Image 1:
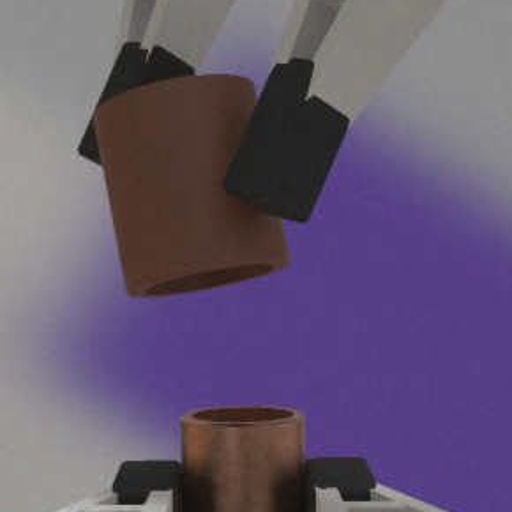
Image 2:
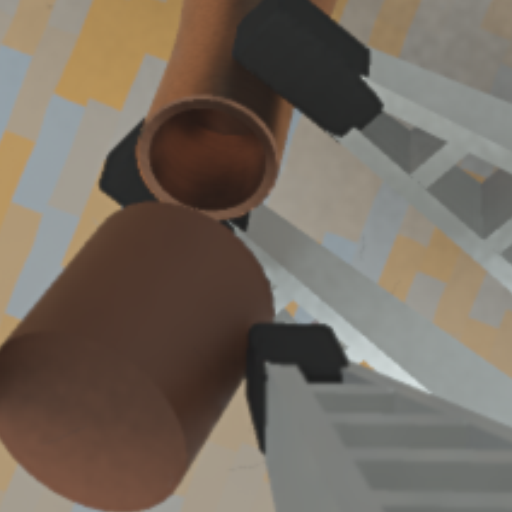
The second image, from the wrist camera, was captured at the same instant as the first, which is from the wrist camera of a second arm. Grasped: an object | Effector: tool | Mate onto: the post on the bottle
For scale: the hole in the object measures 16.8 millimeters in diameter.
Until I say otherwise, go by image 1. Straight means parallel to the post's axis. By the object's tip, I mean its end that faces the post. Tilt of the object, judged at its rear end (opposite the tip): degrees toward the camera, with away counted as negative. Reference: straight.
-9°
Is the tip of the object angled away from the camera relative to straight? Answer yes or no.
no
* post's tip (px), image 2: (206, 160)
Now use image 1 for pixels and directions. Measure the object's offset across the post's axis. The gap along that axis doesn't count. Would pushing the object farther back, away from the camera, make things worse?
No
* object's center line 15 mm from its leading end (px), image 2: (119, 372)
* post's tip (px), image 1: (242, 414)
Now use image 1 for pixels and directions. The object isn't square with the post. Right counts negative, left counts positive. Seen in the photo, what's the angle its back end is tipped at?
10°
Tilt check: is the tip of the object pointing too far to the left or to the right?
right
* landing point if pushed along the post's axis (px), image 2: (206, 199)
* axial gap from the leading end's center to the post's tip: 17.7 mm
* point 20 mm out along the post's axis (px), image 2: (175, 258)
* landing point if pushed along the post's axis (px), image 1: (211, 418)
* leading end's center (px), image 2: (180, 287)
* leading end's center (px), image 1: (209, 279)
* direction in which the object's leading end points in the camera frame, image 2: [0.44, -0.49, 0.75]
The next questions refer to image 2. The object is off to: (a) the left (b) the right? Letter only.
b
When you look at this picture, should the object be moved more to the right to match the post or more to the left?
left
